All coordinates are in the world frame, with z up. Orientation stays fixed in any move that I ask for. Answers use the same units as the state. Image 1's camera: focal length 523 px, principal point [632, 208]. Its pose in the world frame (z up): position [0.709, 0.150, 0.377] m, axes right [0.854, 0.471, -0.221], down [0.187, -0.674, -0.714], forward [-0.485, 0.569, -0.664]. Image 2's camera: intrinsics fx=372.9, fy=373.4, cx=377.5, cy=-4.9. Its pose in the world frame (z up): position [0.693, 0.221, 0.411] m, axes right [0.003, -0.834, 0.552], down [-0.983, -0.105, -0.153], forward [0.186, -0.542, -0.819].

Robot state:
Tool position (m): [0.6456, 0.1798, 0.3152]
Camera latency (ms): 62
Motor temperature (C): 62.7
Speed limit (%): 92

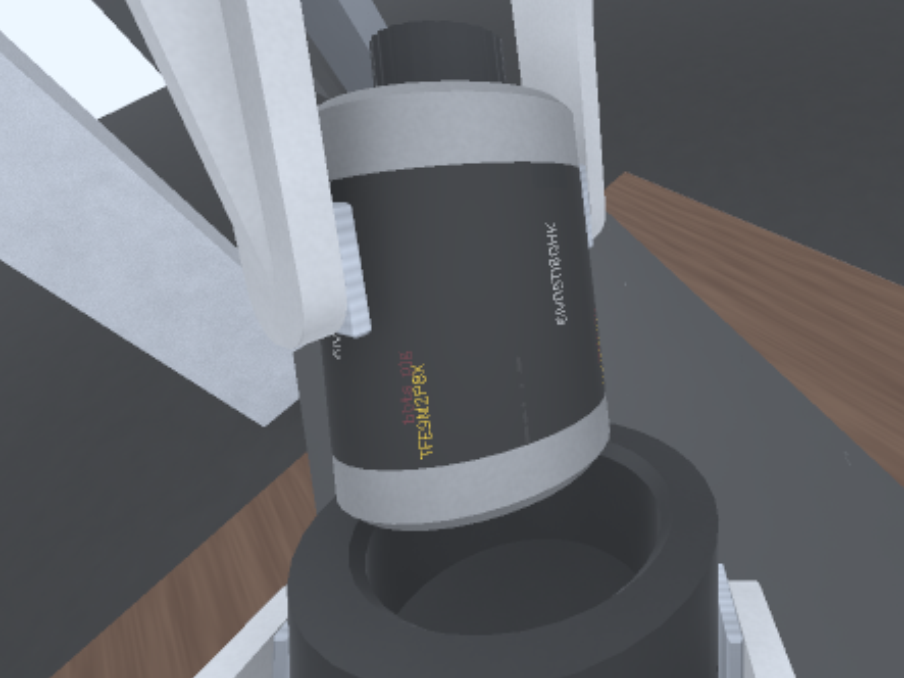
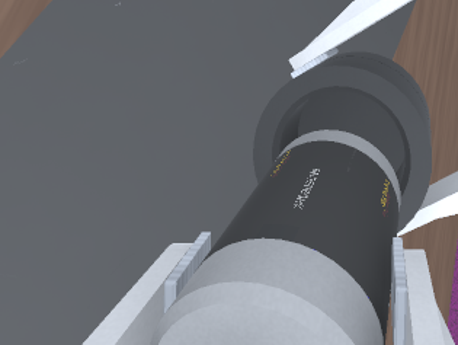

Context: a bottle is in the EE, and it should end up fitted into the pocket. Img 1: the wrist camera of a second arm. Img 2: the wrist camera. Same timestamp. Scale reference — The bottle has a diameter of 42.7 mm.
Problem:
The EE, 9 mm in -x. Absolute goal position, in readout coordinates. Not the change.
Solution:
[0.6366, 0.1798, 0.3152]
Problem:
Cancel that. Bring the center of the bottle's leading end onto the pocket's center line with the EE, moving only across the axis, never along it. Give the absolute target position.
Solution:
[0.6539, 0.1804, 0.3165]
